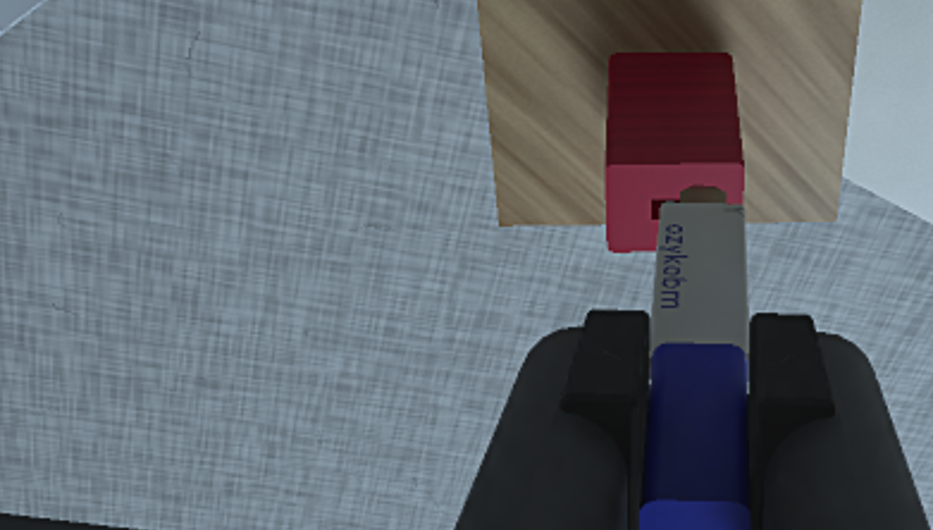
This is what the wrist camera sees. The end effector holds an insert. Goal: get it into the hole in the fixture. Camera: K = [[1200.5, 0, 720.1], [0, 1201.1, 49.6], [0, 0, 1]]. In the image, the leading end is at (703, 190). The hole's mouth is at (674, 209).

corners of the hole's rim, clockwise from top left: (651, 199), (698, 198), (697, 218), (651, 219)
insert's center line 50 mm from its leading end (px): (697, 429)
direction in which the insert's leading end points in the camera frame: [0.00, -0.41, 0.91]
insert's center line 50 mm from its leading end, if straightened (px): (722, 487)
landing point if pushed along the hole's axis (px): (701, 170)
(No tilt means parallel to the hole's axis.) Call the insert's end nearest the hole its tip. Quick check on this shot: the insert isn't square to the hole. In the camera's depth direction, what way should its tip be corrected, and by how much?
Toward the camera, 10.6°
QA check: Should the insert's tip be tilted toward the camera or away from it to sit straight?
The tip should be tilted 10.6° toward the camera.
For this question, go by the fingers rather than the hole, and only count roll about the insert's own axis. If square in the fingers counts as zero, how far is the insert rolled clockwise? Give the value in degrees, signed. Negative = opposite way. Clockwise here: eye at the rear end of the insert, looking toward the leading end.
0.0
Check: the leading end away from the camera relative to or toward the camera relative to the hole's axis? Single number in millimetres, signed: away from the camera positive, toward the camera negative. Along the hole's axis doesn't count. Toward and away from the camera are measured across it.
-7.4
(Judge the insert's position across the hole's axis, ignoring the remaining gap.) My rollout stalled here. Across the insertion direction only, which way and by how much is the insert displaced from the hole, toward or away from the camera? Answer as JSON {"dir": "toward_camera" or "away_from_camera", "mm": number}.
{"dir": "toward_camera", "mm": 7.4}
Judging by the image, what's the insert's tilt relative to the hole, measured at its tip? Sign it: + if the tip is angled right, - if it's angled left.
2.8°
